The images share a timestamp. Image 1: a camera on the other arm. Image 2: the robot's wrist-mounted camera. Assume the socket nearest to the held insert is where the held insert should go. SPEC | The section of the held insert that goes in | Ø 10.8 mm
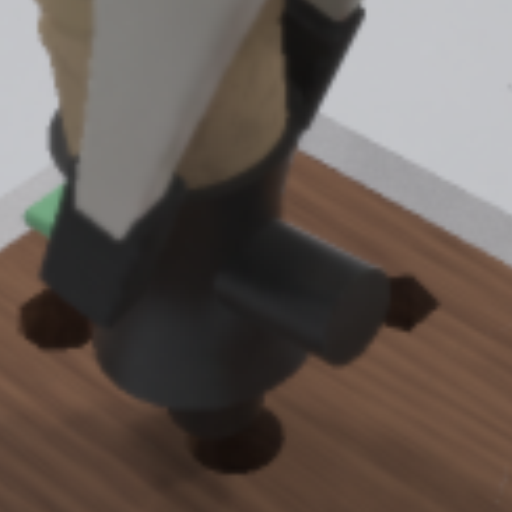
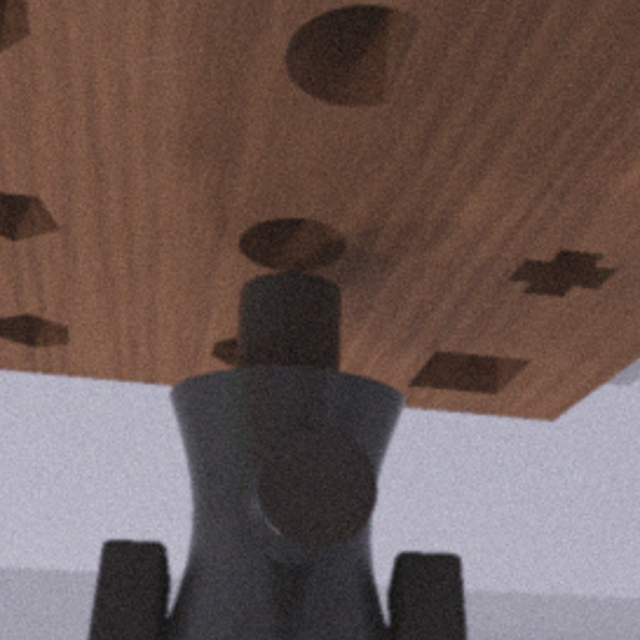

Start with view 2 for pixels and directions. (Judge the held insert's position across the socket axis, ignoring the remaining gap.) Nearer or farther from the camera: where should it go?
nearer
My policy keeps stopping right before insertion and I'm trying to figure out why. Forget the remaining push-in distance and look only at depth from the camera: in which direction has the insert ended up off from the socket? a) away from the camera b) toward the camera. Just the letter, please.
a
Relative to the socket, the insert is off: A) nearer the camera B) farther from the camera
B
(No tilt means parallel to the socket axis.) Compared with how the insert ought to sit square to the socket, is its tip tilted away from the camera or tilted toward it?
Toward it
